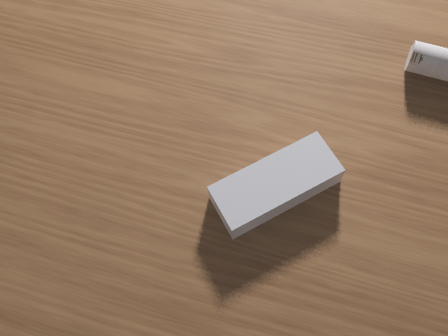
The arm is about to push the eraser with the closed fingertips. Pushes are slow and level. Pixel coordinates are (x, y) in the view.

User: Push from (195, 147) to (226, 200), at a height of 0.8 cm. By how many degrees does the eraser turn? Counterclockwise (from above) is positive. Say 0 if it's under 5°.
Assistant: 25
